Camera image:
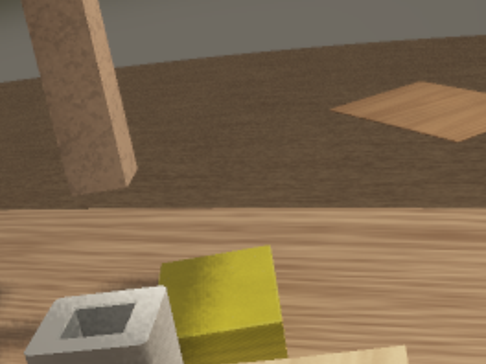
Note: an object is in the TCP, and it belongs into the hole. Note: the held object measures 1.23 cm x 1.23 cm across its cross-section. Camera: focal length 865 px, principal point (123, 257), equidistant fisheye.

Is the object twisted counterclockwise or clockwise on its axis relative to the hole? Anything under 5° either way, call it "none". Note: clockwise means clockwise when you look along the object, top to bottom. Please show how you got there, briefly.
Across its bottom, its midline runs from (78, 186) to (132, 177)
Matched to the hole, that would run from (78, 186) to (132, 178)
So it's rolled about 1° counterclockwise
Answer: none
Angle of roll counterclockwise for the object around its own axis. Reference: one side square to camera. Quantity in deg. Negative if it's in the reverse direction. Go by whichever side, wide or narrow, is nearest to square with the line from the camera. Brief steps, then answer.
Across its bottom, its midline runs from (78, 186) to (132, 177)
Square to the camera, that would run from (77, 189) to (132, 175)
So it's rolled about 16° clockwise
Answer: -16
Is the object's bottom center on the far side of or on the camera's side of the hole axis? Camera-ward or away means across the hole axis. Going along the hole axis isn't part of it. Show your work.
Bottom at (105, 182), hole at (97, 319)
Gap along the axis ≈ 19.6 mm
Pushed straight in, it lands at (125, 264)
Its miss has a component of 46.5 px away from the camera
Scale that way ≈ 1.88 px/mm
Offset = 46.5 / 1.88 = 24.7 mm
Answer: far side
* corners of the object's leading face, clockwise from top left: (84, 177), (137, 168), (127, 187), (71, 196)
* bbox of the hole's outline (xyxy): [58, 300, 135, 338]
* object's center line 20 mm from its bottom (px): (83, 93)
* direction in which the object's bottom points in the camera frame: [0.22, 0.90, 0.36]
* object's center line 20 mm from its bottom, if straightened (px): (83, 93)
